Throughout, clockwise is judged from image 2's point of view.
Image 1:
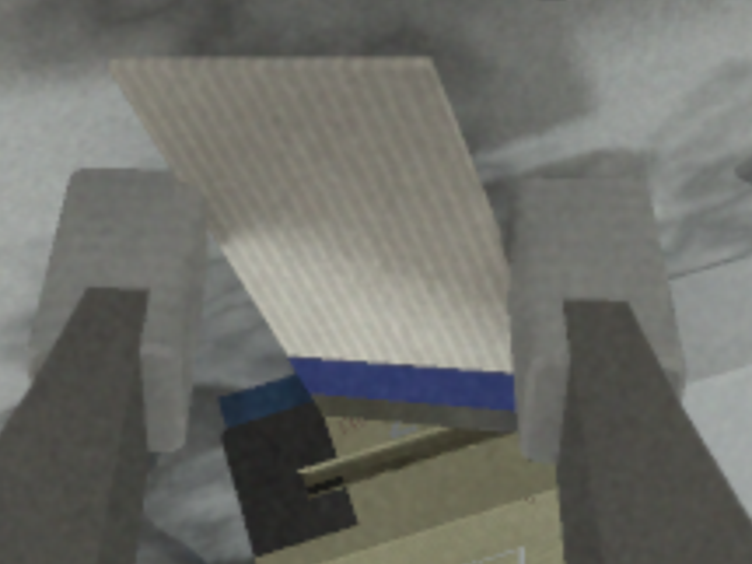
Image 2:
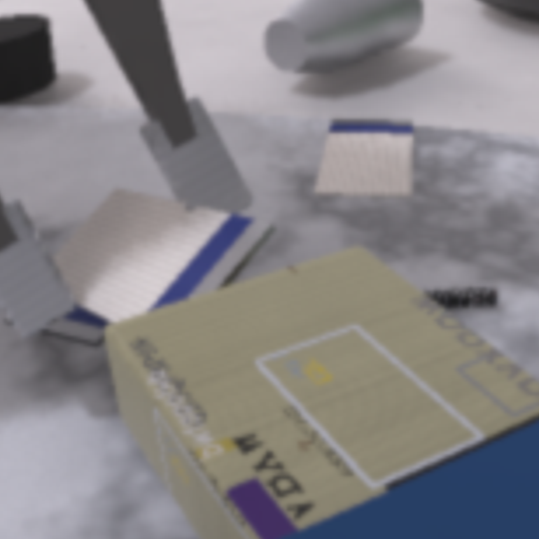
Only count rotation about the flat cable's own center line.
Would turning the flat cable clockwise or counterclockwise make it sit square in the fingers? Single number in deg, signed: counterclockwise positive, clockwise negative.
-12.5
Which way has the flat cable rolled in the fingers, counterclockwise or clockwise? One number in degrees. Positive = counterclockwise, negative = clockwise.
12.5
